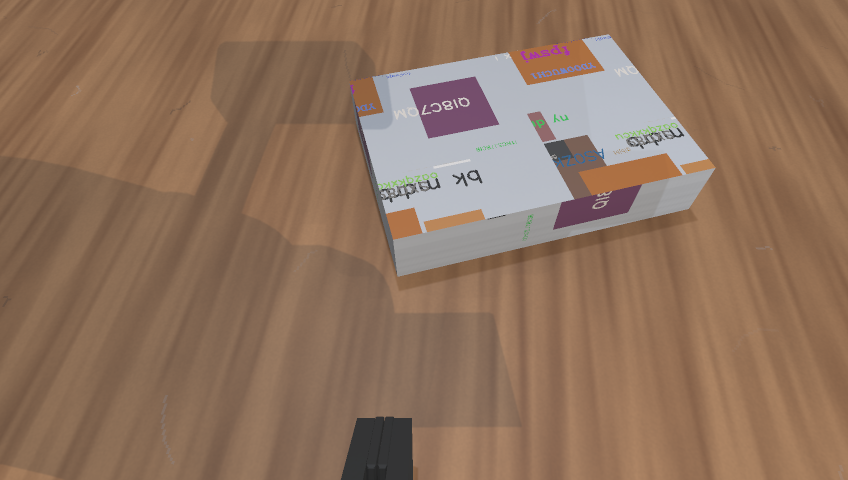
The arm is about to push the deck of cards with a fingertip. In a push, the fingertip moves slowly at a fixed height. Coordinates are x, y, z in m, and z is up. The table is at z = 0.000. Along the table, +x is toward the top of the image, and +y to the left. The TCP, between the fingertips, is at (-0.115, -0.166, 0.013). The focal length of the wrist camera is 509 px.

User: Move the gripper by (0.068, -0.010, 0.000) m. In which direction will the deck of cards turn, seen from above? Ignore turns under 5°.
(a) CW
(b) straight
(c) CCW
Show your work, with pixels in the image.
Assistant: The push goes from (386, 455) to (429, 202).
In the image, it goes mostly up.
The center of mass is at (514, 143). Projected to the push's height, it's at (515, 134).
The push's line passes left of the center of mass.
Pushing up, left of the center of mass, turns it clockwise.
Answer: a
